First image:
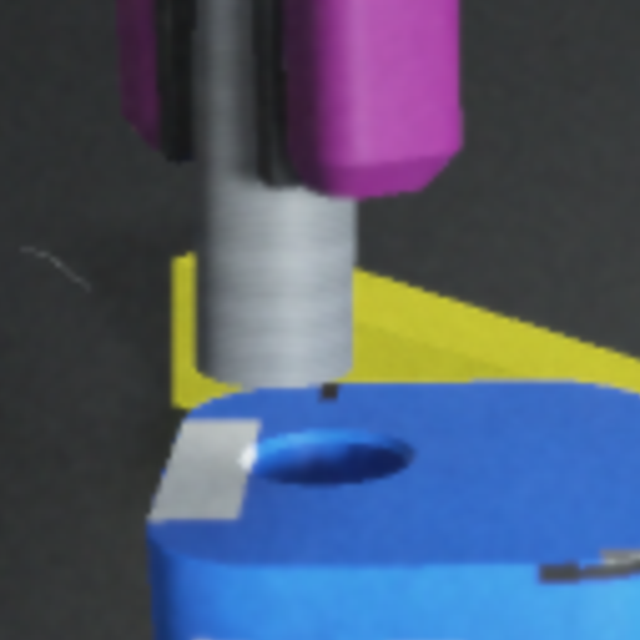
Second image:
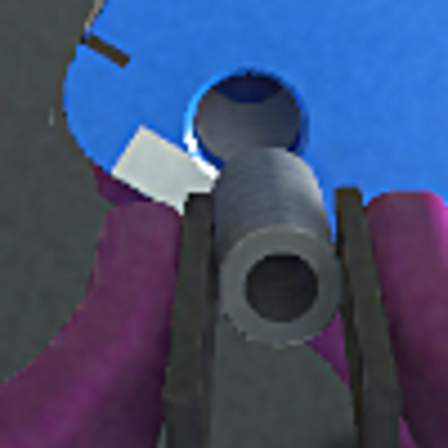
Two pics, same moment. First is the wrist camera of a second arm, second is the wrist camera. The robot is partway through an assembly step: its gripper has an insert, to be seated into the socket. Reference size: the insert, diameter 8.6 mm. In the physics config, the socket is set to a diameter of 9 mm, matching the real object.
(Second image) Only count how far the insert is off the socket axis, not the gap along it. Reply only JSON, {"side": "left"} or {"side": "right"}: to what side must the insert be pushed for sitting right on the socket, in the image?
{"side": "left"}

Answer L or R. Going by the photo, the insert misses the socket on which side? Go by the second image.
R

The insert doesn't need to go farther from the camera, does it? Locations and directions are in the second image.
No, it doesn't.

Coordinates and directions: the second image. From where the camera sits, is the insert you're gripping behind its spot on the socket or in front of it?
Behind

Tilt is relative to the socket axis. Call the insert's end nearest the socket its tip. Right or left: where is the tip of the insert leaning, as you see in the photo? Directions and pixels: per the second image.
left

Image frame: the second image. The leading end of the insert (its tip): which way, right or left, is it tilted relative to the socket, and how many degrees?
Left, 2°

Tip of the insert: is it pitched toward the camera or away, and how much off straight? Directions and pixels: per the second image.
Away, 2°
